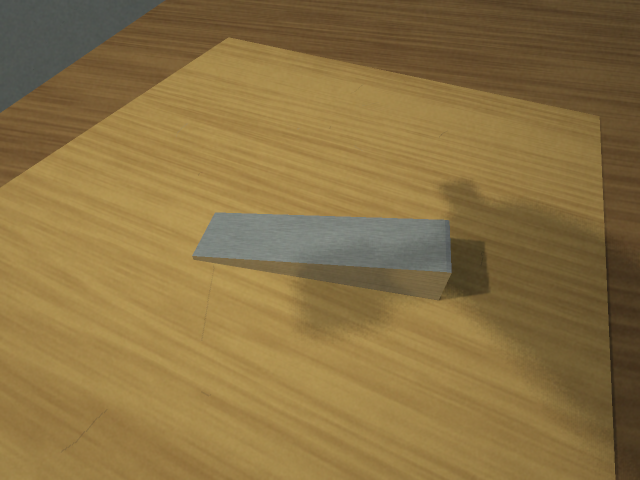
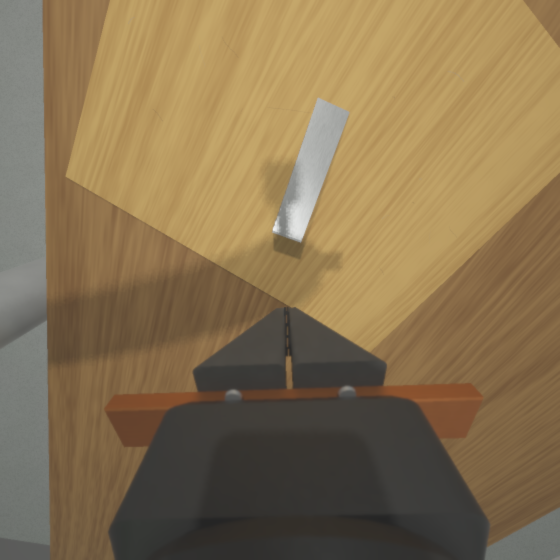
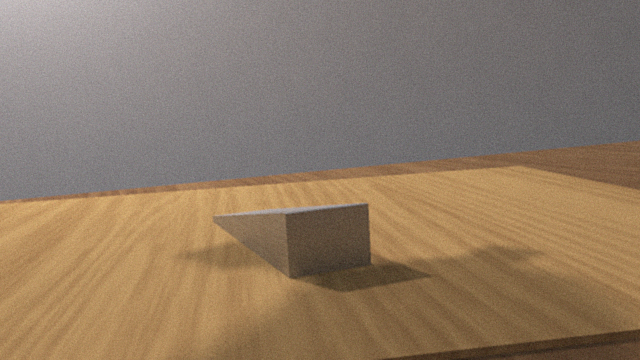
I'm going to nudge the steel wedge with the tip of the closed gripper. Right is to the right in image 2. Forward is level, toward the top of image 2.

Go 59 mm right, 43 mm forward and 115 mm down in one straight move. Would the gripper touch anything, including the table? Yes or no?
No
